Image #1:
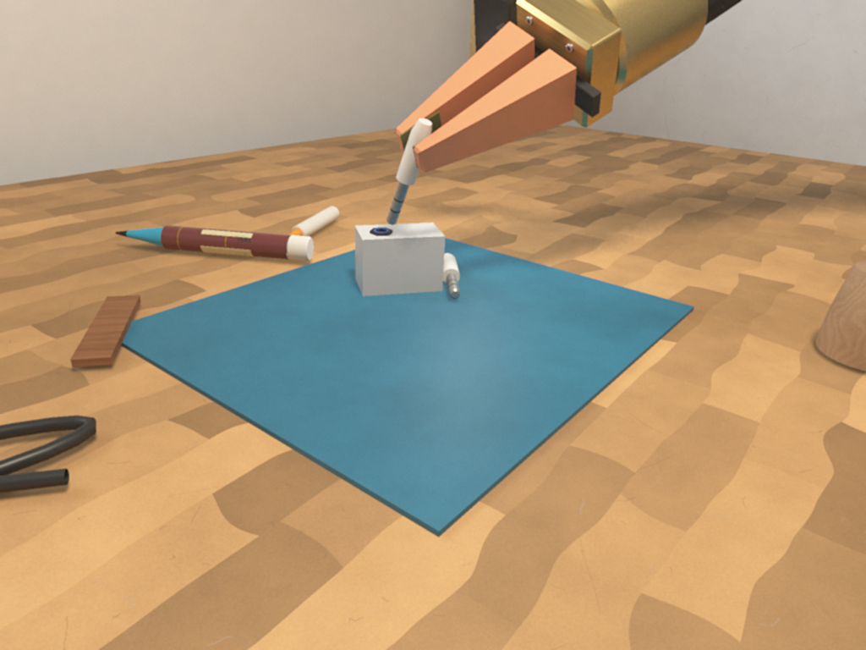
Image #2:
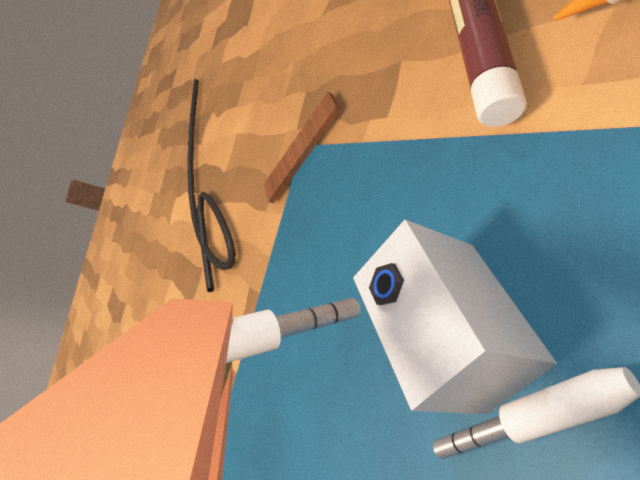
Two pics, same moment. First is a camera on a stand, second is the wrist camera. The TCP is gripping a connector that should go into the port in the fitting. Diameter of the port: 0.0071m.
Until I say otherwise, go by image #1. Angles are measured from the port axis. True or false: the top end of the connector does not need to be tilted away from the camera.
False

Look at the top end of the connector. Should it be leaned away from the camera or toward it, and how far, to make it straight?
Away from the camera, 16 degrees

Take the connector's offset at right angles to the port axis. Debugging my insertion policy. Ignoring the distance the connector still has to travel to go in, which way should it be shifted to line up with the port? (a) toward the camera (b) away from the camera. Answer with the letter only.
b

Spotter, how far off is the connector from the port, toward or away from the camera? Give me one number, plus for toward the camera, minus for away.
+7.6 mm

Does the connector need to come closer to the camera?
No.

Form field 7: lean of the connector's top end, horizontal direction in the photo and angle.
Right, 15°

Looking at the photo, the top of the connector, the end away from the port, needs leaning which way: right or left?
left

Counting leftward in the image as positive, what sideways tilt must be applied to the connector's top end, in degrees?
15°

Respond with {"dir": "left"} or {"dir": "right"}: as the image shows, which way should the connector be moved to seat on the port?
{"dir": "left"}

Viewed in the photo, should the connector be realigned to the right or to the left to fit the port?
Left
